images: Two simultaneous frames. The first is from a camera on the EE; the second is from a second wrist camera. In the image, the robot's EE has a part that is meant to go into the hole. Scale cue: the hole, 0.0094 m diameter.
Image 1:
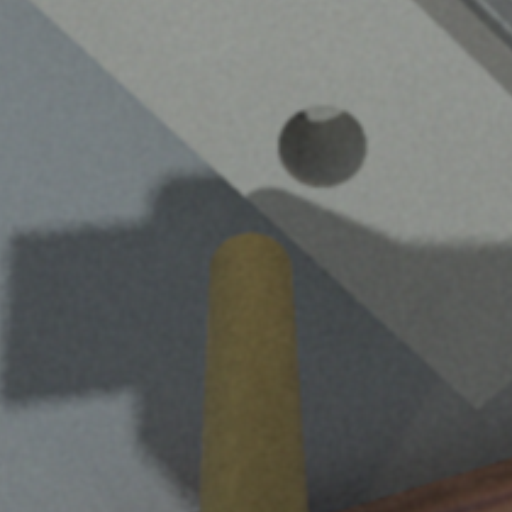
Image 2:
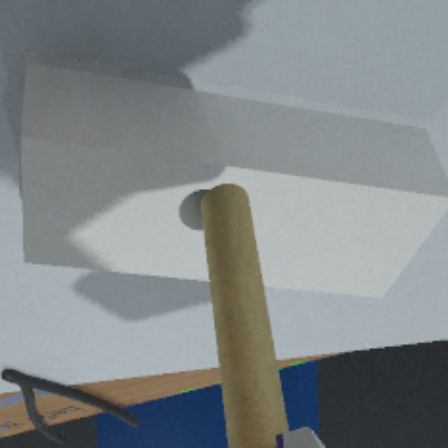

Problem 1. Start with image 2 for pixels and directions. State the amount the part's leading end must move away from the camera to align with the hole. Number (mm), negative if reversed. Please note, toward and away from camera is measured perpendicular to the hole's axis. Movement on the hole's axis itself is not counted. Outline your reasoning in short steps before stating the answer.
Image 2: tip at (224, 204), hole at (203, 210)
Image 1: tip at (250, 271), hole at (322, 146)
Let g be the gap along the axis, d the offset away from image 2's camera, and s the offset to the right in image 2
s ≈ 4.0 mm
In image 2 it looks -0.3 mm out along the axis: 0.64 g + 0.77 d - 0.02 s = -0.3
In image 1 it looks 11.2 mm out along the axis: 0.44 g - 0.8 d - 0.42 s = 11.2
Solving: g = 11.4 mm, d = -9.8 mm
=> 9.8

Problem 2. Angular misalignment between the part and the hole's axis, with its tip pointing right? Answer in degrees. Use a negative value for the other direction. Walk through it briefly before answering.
Tip at (224, 204)
30 mm back along its center line: (245, 348)
If it were straight, that would be at (247, 347)
The difference has a component of 2.6 px left
At about 7.03 px/mm, that's 2.6 / 7.03 = 0.4 mm
Its back end leans asin(0.4 / 30) = 1° that way, so its tip points right
=> 1
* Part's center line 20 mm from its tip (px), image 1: (252, 398)
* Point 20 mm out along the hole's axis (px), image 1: (331, 246)
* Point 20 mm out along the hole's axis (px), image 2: (213, 288)
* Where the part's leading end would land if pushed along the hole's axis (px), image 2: (217, 160)
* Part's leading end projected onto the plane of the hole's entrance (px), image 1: (251, 213)

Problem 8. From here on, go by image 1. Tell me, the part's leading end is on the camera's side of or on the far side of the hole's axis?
Far side

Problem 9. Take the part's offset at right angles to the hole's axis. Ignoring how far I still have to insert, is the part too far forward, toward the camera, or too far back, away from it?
It's too far back.
